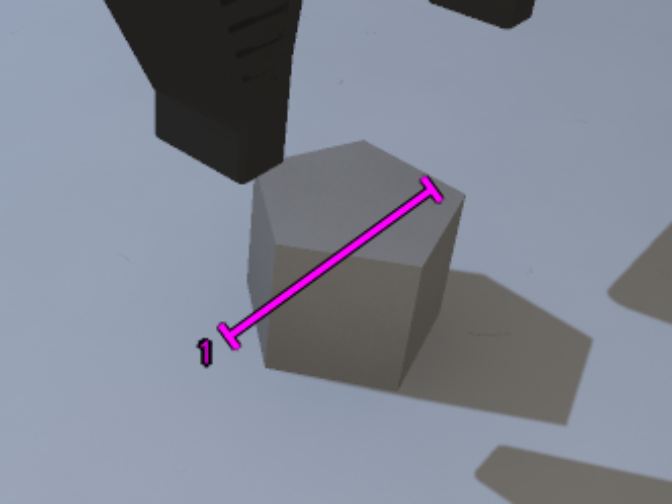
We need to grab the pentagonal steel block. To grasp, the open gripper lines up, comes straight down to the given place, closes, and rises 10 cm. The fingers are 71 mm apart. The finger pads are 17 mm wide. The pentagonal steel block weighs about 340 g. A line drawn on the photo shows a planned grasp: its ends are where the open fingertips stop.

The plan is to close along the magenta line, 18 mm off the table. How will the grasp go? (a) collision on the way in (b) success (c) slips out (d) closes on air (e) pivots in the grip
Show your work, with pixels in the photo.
Open fingertips: (228, 336) and (431, 189)
Way in: clear.
The fingers overlap it by 15 mm from their tips.
Width at the pads: 42 mm
Once gripped, the pads press on it head-on.
Weight: about 340 g
Center of mass: (346, 261), 2 mm horizontally from the middle of where it's gripped
The pads can hold that.
Answer: b
